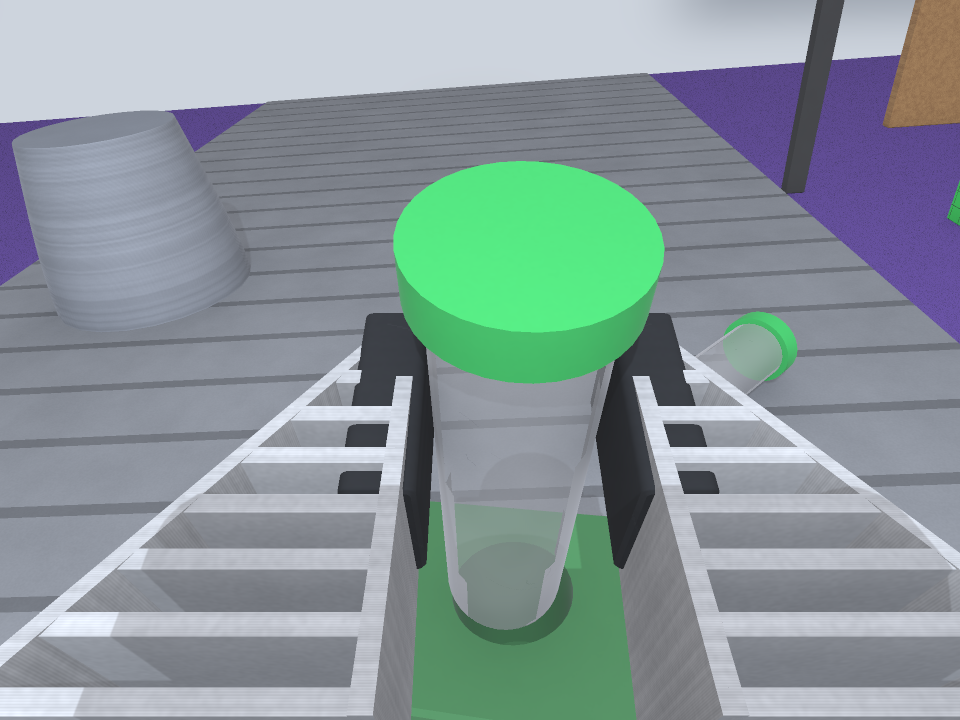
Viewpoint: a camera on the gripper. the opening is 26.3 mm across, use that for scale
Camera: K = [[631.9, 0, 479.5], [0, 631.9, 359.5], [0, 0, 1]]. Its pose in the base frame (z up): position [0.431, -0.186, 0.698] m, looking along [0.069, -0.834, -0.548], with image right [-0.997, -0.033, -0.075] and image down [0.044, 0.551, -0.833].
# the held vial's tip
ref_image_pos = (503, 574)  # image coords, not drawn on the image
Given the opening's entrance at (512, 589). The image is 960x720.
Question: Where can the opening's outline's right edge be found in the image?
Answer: (572, 585)
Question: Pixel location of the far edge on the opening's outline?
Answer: (508, 542)
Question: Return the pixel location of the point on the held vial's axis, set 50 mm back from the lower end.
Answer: (513, 442)
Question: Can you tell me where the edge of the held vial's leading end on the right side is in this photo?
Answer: (553, 571)
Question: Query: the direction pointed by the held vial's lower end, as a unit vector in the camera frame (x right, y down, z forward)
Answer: [0.00, 0.65, 0.76]
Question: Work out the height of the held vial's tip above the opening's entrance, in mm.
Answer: 6.3 mm
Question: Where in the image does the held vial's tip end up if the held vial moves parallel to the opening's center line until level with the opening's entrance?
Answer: (505, 592)
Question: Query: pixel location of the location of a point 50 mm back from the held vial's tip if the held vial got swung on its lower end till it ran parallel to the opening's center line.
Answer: (487, 381)
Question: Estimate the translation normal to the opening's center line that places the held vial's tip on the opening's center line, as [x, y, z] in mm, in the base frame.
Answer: [-1.5, -0.8, 0.0]
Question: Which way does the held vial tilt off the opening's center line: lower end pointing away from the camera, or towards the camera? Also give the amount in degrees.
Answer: Away, 16°
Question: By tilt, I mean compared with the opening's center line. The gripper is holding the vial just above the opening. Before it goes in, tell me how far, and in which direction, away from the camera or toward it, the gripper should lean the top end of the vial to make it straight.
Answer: 16 degrees, away from the camera
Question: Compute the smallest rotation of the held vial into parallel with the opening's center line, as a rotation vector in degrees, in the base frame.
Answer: [16, 5, 0]
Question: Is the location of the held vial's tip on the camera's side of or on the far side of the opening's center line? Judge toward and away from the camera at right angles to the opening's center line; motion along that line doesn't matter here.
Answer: Camera's side
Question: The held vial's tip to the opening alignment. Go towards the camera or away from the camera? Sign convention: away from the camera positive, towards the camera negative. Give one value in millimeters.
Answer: 0.7
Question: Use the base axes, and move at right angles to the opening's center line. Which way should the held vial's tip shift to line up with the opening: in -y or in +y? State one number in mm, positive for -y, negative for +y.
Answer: 0.8
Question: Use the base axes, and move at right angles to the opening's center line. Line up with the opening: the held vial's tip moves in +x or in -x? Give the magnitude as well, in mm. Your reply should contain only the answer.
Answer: -x, 1.5 mm
